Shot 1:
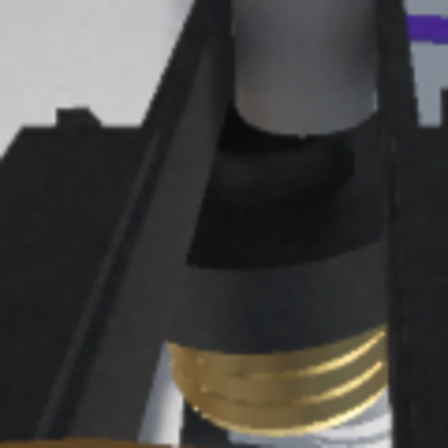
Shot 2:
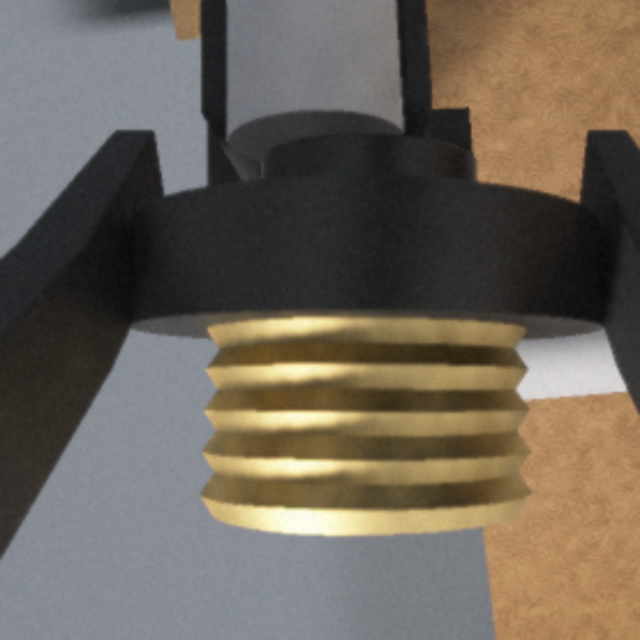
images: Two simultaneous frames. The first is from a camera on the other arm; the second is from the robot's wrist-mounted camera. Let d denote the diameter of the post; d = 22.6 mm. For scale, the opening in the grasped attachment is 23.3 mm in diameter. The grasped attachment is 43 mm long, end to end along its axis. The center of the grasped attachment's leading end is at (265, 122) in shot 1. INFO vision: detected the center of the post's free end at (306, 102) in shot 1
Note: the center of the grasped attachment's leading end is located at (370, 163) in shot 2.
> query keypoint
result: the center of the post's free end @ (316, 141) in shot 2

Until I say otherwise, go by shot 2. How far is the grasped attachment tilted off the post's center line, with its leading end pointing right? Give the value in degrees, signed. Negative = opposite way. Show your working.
Leading end at (370, 163)
30 mm back along its center line: (368, 400)
If it were straight, that would be at (382, 399)
The difference has a component of 13.6 px left
At about 8.19 px/mm, that's 13.6 / 8.19 = 1.7 mm
Its back end leans asin(1.7 / 30) = 3° that way, so its leading end points right
So: 3
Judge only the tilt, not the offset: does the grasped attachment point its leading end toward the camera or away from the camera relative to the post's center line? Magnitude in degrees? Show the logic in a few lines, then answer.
If it were straight, the grasped attachment would be seen about 72° from end-on
It's seen about 75° from end-on
Its back end leans 75 - 72 = 3° away from the camera, so its leading end points toward the camera
So: Toward, 3°
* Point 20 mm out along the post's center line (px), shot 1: (310, 213)
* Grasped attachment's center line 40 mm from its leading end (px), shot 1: (287, 344)
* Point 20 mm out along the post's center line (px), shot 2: (322, 294)
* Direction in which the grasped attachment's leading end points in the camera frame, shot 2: [0.00, -0.98, 0.20]
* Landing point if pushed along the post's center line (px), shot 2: (369, 141)
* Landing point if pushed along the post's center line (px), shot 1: (265, 105)
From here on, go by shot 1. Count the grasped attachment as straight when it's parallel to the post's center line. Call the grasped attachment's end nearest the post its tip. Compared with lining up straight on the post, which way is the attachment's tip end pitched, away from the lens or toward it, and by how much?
Away from the lens, 3°
